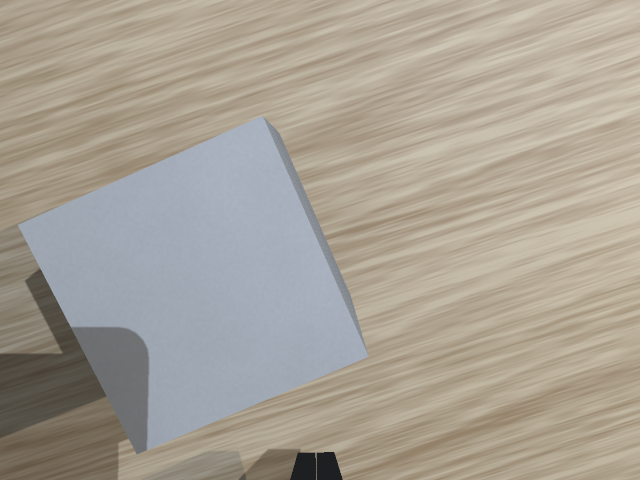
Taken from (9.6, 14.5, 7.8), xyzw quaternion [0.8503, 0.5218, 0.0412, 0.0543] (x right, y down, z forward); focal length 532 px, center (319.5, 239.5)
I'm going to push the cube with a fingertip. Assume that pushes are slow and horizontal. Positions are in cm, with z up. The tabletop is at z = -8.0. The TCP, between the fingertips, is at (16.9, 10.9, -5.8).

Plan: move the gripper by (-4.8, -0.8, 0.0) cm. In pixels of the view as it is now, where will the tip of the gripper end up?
(205, 330)

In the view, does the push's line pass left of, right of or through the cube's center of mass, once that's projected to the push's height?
Left of it

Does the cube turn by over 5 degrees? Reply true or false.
true
